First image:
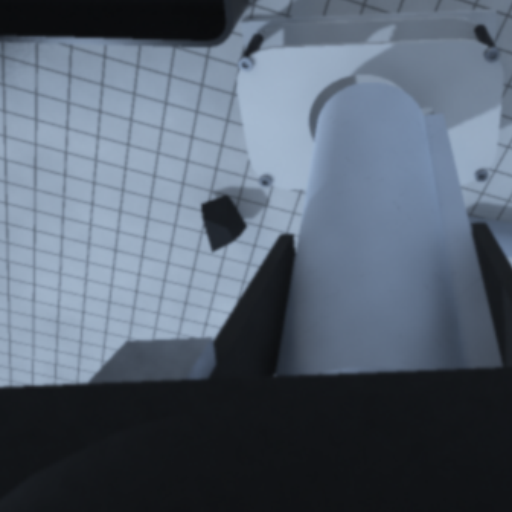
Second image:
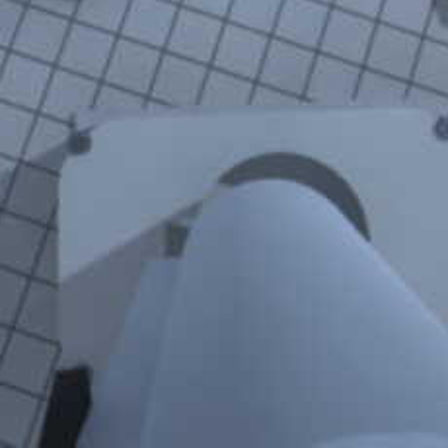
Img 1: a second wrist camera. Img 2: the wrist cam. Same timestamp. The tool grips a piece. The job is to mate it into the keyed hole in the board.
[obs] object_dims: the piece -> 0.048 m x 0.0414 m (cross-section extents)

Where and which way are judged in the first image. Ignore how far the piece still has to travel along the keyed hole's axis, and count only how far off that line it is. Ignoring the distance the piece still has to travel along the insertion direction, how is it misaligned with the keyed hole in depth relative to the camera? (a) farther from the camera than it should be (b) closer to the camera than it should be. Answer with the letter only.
b
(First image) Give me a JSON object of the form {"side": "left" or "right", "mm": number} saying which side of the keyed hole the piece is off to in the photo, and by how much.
{"side": "right", "mm": 3}
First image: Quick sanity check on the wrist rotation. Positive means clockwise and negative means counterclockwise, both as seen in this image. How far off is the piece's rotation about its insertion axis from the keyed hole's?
-3°
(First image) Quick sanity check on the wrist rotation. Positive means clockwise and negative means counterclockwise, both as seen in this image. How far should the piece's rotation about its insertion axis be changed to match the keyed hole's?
3°
